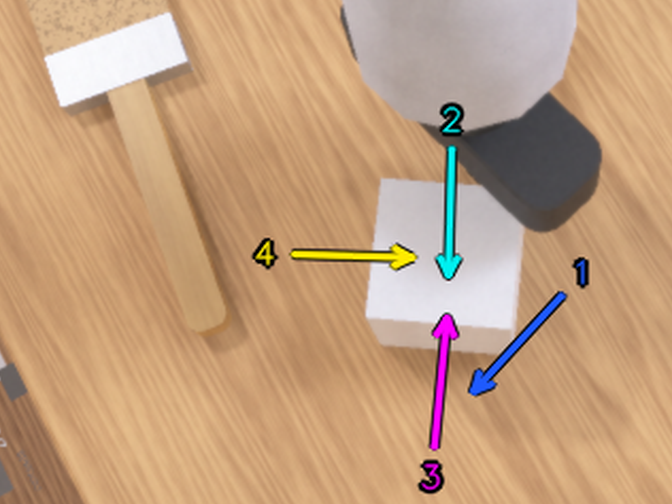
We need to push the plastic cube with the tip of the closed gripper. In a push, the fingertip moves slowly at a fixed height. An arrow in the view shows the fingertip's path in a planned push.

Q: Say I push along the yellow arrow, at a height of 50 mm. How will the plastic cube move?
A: It slides along with almost no turn.
